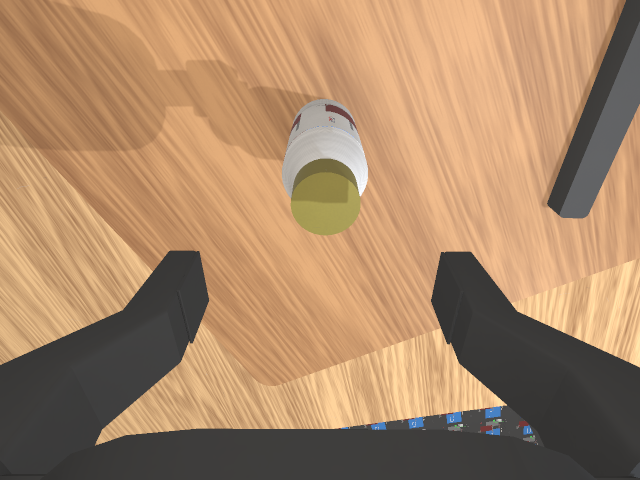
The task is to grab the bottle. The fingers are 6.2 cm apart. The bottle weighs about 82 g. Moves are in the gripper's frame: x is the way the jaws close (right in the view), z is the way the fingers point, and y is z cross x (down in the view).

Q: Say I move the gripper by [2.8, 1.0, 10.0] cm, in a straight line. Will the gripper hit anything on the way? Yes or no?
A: Yes
